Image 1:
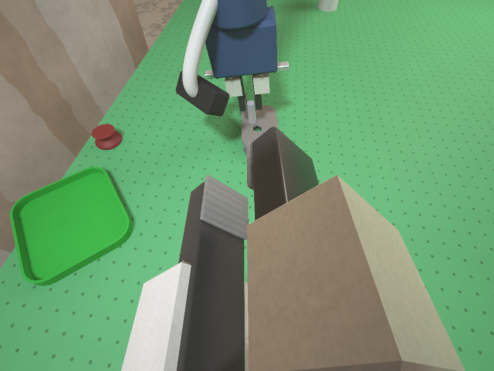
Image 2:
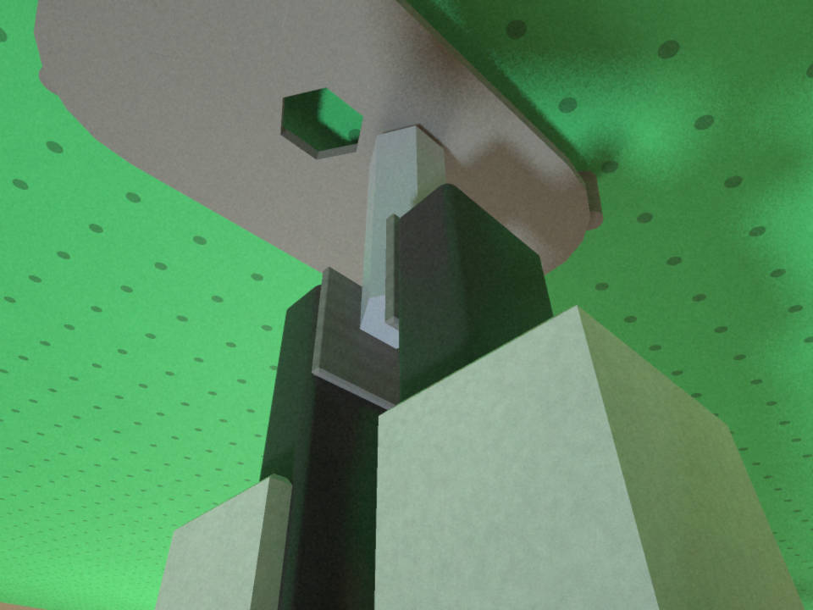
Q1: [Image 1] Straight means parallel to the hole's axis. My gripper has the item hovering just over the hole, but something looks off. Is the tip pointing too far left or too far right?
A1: Too far right.
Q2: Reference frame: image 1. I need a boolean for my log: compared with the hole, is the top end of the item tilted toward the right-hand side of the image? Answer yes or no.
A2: no
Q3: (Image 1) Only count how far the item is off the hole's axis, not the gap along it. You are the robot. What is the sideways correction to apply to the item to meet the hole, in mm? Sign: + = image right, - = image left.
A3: +6.8 mm
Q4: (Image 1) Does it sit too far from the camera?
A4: Yes.
